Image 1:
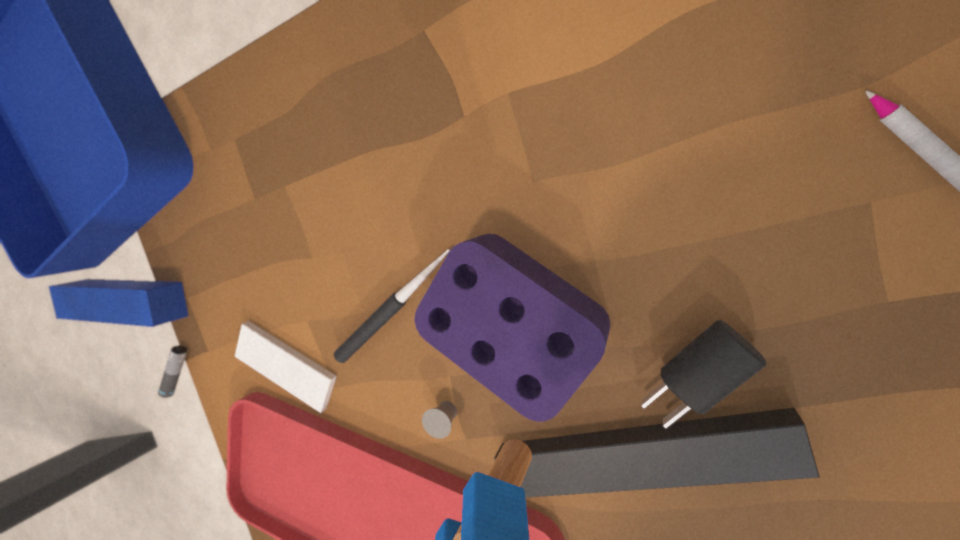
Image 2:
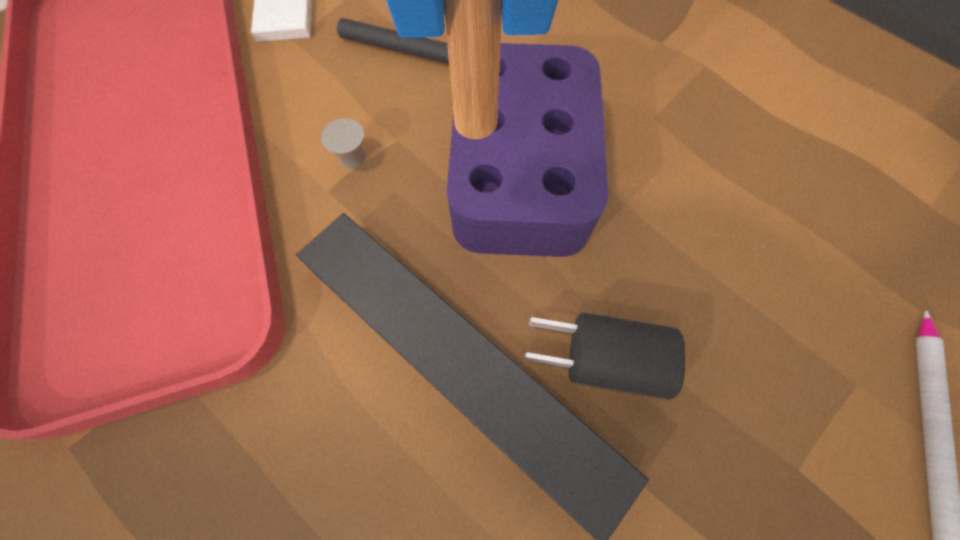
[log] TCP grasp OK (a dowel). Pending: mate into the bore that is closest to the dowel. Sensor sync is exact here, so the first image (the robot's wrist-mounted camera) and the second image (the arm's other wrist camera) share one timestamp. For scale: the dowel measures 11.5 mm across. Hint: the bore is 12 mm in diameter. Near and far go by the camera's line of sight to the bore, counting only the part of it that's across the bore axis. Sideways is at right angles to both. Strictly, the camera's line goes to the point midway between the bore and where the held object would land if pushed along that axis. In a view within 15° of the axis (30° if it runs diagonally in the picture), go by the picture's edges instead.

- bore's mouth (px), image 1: (528, 387)
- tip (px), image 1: (516, 453)
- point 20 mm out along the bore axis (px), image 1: (516, 408)
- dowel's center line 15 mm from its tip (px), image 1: (505, 478)
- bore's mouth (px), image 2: (486, 177)
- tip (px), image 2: (475, 121)
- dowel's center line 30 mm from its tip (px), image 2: (473, 23)
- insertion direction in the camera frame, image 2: [0.01, 0.36, 0.93]
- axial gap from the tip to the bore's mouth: 40.1 mm
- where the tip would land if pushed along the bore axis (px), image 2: (477, 197)
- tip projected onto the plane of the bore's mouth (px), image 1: (540, 403)
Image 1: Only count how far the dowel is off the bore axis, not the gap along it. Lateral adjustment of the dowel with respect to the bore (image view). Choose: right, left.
Left
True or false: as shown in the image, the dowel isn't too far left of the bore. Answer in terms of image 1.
True
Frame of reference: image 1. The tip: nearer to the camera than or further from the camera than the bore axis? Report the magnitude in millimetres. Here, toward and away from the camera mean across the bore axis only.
further, 3.9 mm
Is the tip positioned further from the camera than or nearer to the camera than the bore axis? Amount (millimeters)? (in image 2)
nearer, 8.4 mm
